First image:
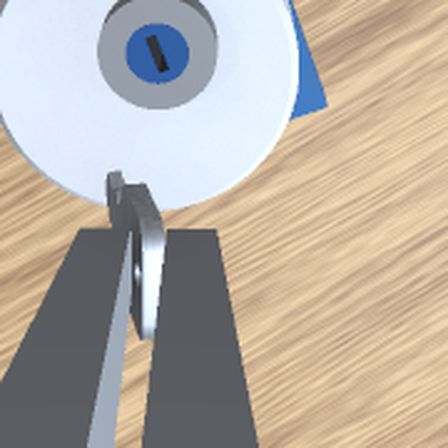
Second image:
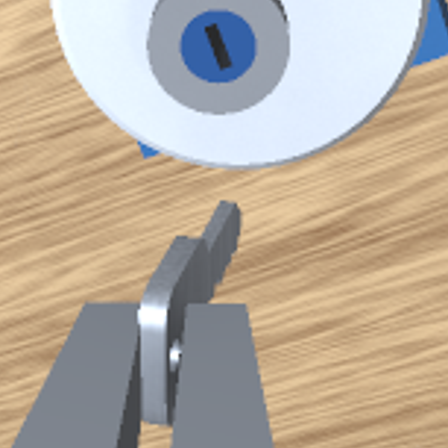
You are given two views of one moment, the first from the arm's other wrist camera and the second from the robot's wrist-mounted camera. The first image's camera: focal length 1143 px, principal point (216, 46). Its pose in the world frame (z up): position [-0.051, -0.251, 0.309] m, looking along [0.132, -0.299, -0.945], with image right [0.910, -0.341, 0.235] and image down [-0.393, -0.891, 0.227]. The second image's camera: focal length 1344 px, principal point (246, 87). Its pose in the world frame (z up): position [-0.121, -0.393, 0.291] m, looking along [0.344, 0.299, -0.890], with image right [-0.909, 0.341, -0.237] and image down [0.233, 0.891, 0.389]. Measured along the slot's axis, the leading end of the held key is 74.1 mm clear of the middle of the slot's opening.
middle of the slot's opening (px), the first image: (157, 53)
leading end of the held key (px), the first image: (112, 187)
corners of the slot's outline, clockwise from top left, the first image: (144, 38), (155, 34), (169, 69), (159, 73)
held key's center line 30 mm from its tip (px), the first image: (144, 264)
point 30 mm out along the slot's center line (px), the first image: (149, 102)
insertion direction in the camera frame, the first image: [0.00, -0.32, 0.95]
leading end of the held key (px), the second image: (233, 219)
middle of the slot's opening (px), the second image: (218, 46)
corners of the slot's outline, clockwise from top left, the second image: (203, 27), (216, 22), (232, 65), (220, 70)
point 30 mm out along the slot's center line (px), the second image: (214, 98)
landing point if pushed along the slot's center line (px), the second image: (237, 58)
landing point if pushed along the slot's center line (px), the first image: (141, 44)

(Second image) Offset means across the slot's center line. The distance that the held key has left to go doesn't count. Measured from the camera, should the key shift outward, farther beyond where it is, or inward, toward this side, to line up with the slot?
Inward

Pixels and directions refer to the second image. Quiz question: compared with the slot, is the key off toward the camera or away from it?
Away from it

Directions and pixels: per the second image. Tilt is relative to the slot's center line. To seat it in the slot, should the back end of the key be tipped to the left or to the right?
right

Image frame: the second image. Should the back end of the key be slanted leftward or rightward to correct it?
It should be slanted rightward.

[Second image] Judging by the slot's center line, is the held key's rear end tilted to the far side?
yes

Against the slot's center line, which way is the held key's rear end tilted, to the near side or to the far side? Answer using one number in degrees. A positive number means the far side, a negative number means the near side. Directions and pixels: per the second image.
5

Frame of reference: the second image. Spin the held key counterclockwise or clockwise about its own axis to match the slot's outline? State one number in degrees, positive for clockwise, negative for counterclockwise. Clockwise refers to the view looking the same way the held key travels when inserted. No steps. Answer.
-21

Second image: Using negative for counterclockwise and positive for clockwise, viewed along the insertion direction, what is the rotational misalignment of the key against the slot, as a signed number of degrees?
+21°

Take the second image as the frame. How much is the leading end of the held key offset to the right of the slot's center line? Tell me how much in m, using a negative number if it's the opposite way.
0.004

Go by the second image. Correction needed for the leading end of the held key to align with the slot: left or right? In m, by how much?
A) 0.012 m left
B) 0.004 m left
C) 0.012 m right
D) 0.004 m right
B

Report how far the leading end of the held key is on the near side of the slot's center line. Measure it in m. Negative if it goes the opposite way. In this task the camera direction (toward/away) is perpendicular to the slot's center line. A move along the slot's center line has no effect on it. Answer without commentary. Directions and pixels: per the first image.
0.002

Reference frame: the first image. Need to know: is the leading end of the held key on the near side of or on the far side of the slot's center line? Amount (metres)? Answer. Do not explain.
near side, 0.002 m

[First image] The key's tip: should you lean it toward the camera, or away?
toward
